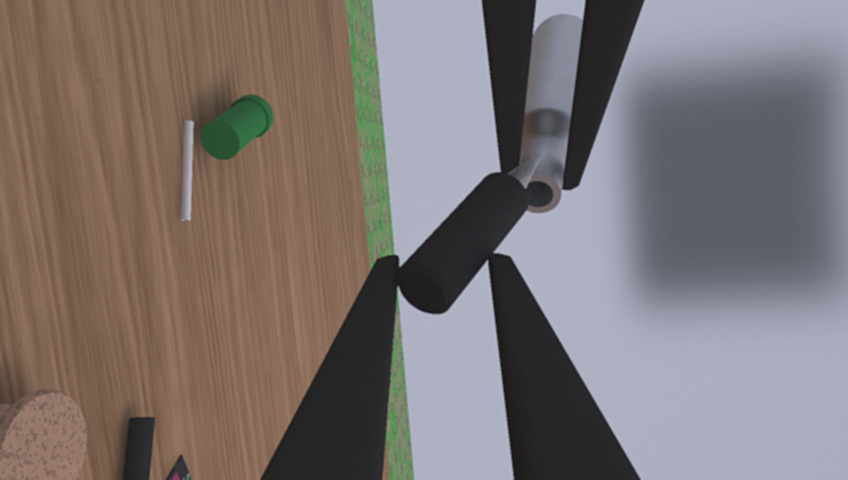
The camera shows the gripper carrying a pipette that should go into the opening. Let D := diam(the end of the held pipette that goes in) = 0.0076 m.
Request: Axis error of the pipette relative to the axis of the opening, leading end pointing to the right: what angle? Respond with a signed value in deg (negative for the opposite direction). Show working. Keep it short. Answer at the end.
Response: Leading end at [538, 155]
50 mm back along its center line: [446, 262]
If it were straight, that would be at [516, 280]
The difference has a component of 72.8 px to the left
At about 4.83 px/mm, that's 72.8 / 4.83 = 15.1 mm
Its back end leans asin(15.1 / 50) = 18° that way, so its leading end points to the right
=> 18
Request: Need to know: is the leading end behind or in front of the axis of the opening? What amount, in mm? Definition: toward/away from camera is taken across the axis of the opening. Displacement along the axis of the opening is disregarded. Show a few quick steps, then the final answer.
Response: Leading end at [538, 155], opening at [537, 194]
Gap along the axis ≈ 8.2 mm
Pushed straight in, it lands at [541, 140]
Its miss has a component of 53.9 px toward the viewer
Scale that way ≈ 3.01 px/mm
Offset = 53.9 / 3.01 = 17.9 mm
=> 17.9 mm in front
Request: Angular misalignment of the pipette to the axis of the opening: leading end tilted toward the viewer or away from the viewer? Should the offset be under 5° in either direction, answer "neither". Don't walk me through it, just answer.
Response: neither
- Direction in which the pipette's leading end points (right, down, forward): [0.52, -0.55, 0.66]
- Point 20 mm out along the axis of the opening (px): [530, 235]
